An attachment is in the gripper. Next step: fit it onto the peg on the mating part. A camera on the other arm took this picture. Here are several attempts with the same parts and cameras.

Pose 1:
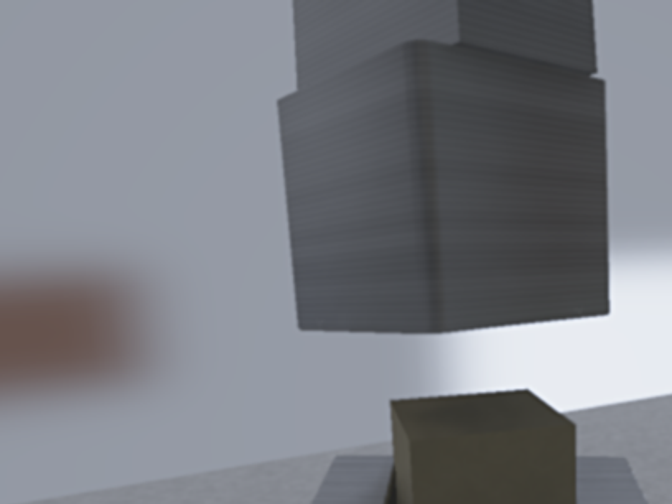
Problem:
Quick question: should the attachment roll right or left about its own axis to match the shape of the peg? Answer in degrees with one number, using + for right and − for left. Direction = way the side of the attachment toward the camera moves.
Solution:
-29
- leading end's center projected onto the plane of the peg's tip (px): [456, 409]

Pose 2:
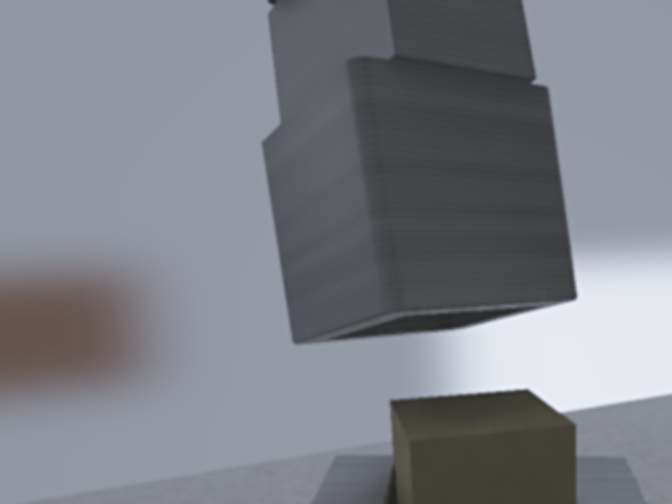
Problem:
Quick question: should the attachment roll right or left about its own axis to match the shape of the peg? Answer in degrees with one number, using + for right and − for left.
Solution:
-25
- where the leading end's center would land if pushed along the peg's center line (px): [436, 398]

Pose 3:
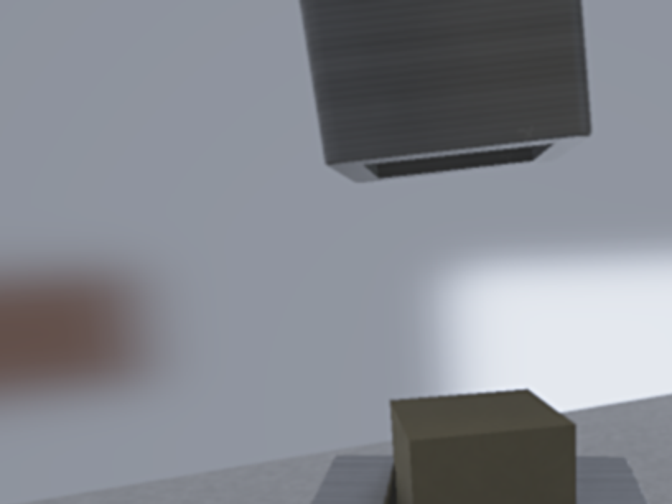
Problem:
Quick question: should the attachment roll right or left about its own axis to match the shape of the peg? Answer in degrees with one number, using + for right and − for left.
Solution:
10
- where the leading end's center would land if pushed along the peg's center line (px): [466, 401]

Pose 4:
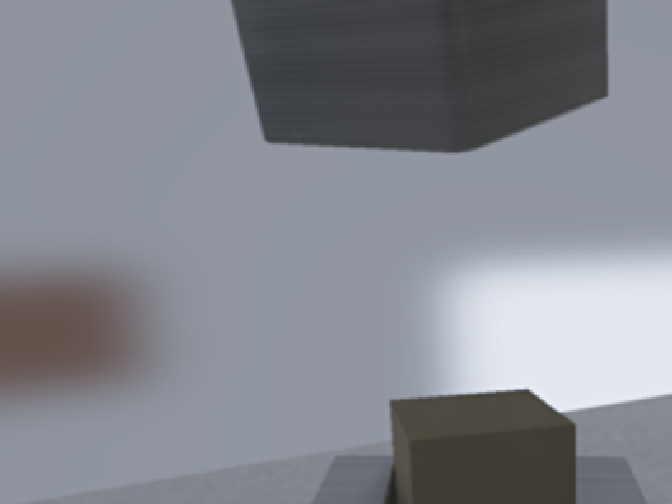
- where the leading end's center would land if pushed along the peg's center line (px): [453, 416]
